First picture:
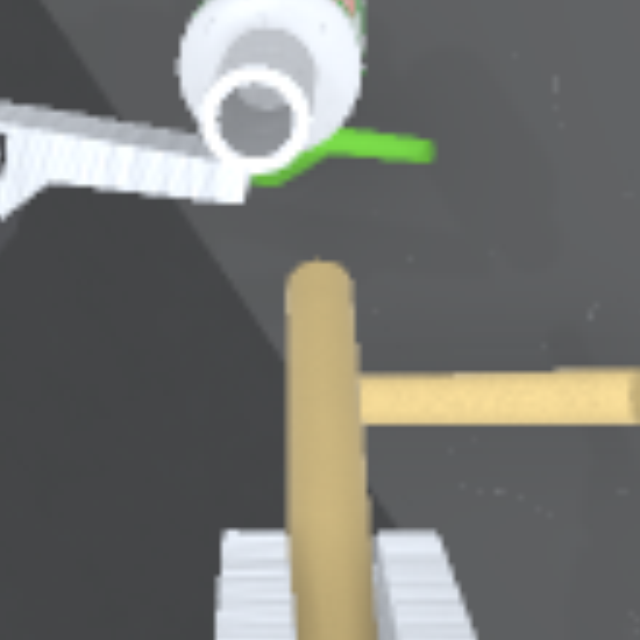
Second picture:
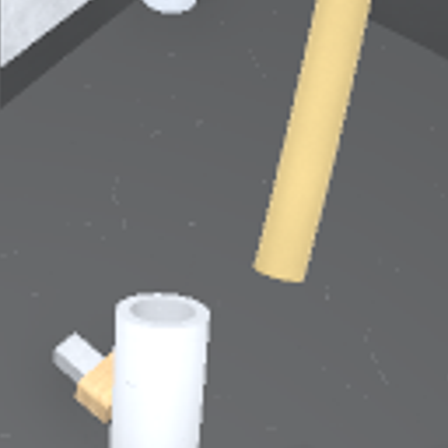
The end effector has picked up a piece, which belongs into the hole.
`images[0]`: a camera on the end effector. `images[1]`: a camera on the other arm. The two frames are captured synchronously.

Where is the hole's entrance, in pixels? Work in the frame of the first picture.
[255, 120]

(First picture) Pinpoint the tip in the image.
[319, 288]

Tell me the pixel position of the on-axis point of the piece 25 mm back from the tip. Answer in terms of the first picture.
[323, 386]

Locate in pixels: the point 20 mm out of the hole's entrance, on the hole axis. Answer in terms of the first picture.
[244, 157]

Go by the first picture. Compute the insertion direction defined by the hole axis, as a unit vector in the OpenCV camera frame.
[0.08, -0.27, 0.96]

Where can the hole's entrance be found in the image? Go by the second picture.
[162, 310]

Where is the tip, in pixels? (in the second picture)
[278, 273]

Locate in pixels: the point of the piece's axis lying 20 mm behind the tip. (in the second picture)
[305, 167]

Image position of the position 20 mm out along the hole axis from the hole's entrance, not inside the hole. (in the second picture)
[169, 194]

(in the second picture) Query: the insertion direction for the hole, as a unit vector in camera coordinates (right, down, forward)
[-0.03, 0.96, 0.27]

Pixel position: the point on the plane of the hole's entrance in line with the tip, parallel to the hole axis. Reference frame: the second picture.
[277, 284]

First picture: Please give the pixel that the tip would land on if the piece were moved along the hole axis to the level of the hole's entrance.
[319, 283]

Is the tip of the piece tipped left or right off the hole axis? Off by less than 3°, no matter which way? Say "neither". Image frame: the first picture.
left

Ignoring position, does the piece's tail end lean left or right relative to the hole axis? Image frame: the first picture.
right

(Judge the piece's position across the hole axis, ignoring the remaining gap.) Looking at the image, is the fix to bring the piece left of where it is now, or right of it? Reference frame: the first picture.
The fix is to bring it left.

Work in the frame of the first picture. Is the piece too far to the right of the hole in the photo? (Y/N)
Y

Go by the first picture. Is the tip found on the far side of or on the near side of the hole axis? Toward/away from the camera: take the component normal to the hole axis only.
far side

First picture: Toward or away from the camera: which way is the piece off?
Away from the camera

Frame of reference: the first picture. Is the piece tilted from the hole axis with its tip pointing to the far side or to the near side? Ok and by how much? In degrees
11° to the near side

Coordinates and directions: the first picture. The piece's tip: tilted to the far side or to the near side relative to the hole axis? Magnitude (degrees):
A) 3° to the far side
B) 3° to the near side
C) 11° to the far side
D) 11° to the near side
D

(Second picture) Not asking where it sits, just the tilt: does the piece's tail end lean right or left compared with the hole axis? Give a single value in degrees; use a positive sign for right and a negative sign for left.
+9

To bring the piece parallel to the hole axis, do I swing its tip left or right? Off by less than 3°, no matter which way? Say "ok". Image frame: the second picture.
right

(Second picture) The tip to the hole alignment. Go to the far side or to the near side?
near side
